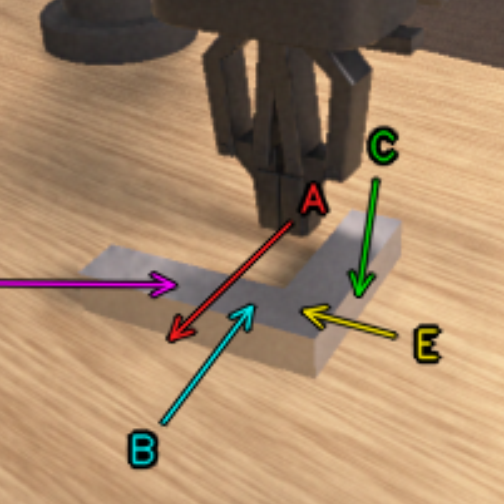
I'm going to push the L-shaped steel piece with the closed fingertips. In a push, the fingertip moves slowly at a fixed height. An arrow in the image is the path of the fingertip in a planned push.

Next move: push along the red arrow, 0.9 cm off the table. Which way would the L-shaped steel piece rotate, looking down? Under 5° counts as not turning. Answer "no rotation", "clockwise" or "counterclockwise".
counterclockwise
